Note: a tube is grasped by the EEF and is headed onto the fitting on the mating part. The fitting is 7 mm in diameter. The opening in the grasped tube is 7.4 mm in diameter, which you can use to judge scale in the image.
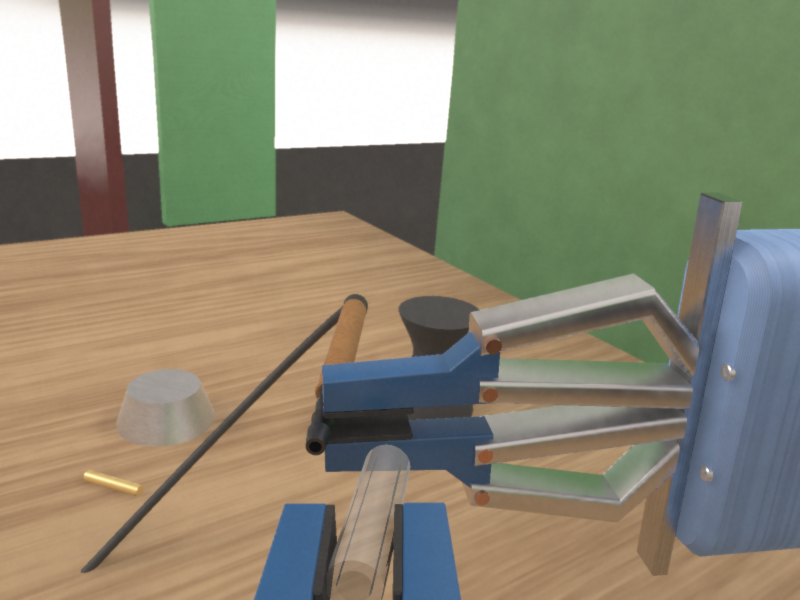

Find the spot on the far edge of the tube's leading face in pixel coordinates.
x=383, y=484
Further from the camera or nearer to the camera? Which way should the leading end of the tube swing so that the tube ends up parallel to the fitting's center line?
Nearer
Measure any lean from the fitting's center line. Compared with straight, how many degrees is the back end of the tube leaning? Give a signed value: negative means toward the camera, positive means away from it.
-4°
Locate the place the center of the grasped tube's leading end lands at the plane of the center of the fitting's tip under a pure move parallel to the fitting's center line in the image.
x=388, y=459
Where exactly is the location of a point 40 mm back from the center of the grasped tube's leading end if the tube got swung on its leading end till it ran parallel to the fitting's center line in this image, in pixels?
x=376, y=574
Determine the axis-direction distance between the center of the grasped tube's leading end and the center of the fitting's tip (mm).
2 mm
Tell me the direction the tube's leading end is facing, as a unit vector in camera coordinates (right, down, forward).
[0.12, -0.27, 0.95]
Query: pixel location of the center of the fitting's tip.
x=315, y=446
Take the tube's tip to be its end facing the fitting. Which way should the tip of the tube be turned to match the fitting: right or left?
Left
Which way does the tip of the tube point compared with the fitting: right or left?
Right
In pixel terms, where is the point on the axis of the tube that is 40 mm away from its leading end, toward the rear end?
x=361, y=559
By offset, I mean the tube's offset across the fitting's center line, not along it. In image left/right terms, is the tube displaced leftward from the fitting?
No
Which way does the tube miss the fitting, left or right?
right
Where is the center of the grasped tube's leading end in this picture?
x=387, y=464
